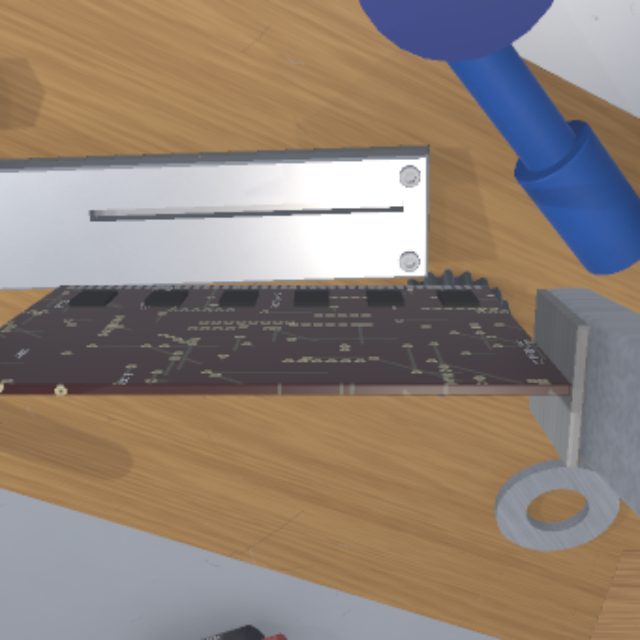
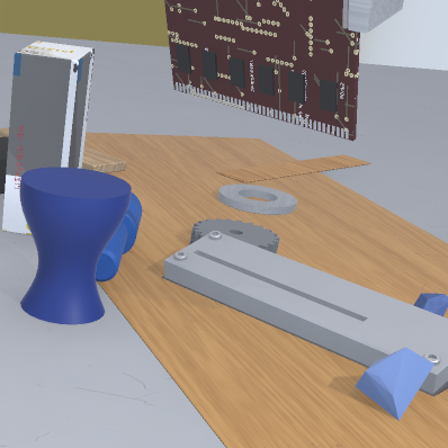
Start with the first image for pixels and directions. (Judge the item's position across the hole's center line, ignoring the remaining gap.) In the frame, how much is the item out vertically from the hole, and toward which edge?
3 mm, toward the top edge
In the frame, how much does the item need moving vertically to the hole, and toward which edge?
3 mm, toward the bottom edge
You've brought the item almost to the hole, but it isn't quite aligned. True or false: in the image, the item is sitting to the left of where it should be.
False
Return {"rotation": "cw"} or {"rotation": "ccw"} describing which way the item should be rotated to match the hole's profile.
{"rotation": "ccw"}
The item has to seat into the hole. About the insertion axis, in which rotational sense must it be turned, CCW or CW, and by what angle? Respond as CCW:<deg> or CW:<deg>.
CCW:1.9
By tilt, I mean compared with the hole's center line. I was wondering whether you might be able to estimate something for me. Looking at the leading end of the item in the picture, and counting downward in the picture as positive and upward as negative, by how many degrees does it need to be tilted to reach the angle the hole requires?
-8.1°
